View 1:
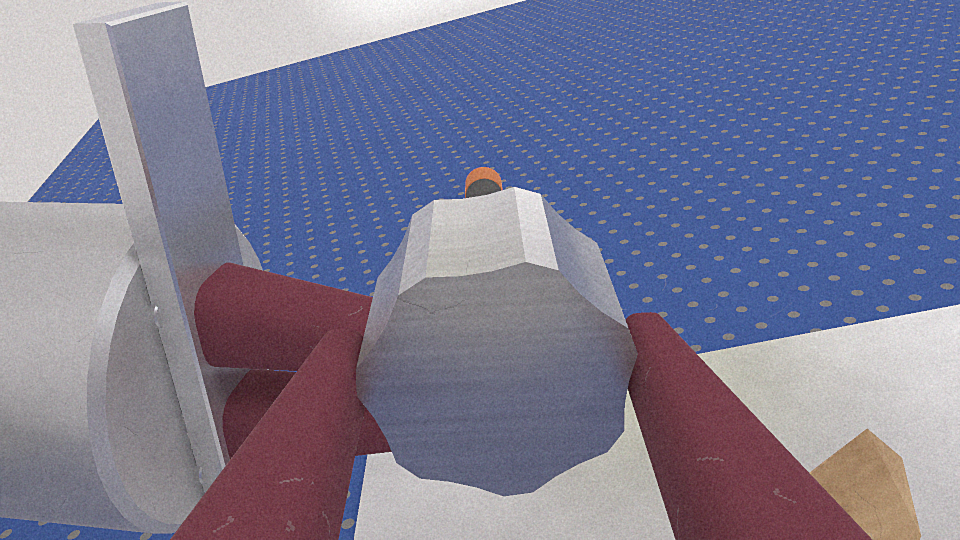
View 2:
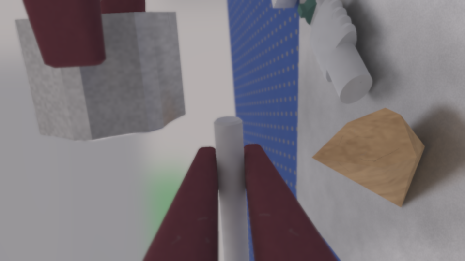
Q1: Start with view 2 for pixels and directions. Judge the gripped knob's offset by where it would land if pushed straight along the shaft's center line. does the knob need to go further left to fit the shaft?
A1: no
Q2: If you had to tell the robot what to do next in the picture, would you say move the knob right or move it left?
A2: I'd say move it right.
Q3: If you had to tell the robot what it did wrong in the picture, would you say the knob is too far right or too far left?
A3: I'd say it's too far left.
